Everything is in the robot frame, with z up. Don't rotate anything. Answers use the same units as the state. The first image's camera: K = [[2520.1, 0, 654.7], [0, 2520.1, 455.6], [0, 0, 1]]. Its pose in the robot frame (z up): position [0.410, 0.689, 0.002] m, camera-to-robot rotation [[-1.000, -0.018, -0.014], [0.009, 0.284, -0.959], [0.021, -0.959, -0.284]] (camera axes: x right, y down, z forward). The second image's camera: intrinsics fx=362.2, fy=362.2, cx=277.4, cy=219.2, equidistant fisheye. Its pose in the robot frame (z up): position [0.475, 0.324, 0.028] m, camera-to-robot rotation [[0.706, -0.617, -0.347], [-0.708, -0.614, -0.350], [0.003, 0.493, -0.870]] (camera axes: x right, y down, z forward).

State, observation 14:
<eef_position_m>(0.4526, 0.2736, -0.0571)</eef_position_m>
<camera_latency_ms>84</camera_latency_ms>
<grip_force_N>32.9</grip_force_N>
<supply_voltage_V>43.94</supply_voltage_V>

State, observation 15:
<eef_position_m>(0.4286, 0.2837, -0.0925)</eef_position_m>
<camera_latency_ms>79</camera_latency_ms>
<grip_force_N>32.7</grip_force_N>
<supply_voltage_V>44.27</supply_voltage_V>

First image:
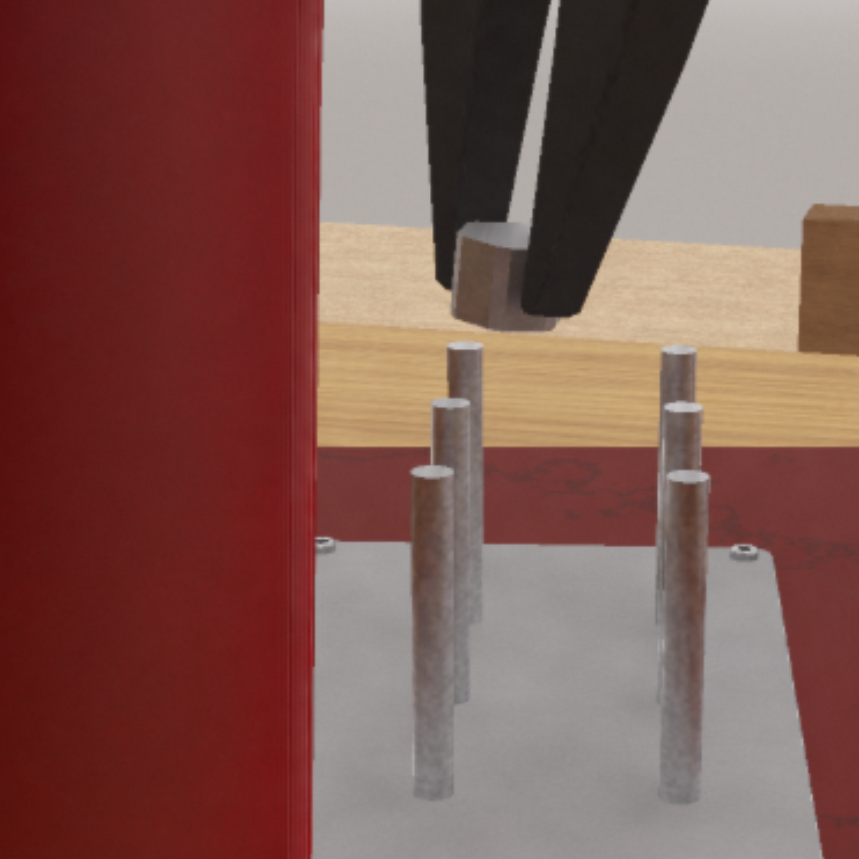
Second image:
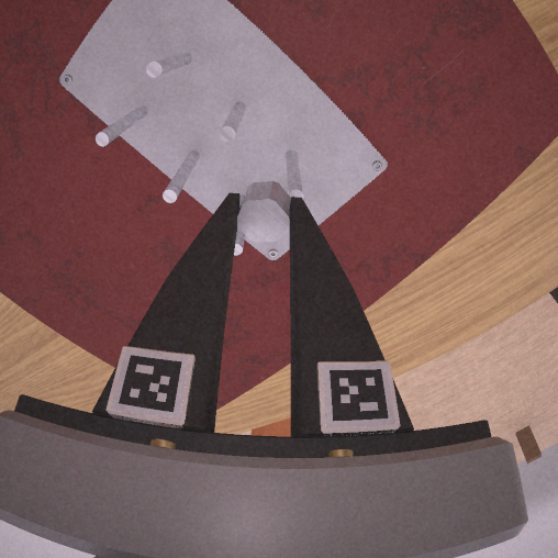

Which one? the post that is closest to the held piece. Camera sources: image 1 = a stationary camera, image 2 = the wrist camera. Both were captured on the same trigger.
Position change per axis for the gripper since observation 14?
(-0.0240, 0.0101, -0.0354)
